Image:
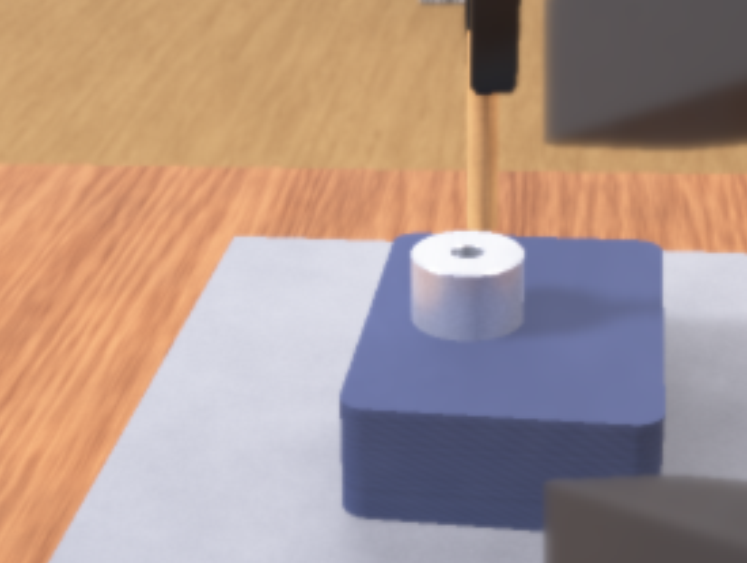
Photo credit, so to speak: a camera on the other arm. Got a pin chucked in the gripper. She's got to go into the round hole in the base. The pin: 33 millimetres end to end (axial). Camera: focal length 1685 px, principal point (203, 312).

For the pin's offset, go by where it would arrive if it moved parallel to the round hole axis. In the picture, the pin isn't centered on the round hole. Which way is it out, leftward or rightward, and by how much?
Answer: Rightward, 2.5 mm

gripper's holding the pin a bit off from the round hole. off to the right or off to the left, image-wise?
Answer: to the right

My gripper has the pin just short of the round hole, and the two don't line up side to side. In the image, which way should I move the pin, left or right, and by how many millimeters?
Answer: Left, 2.5 mm
